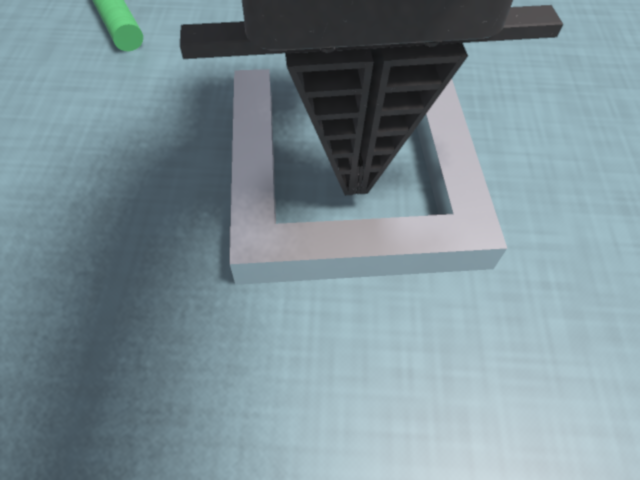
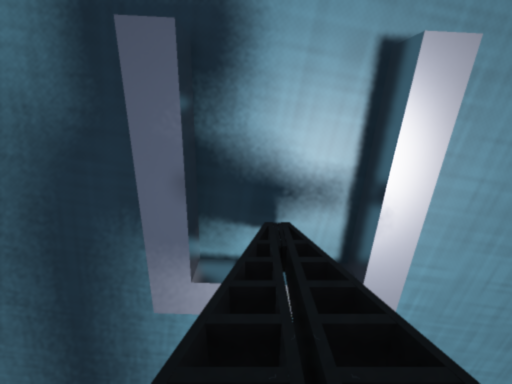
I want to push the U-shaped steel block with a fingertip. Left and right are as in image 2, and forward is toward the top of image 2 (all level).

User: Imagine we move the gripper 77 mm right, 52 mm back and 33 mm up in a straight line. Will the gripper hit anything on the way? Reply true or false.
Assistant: false
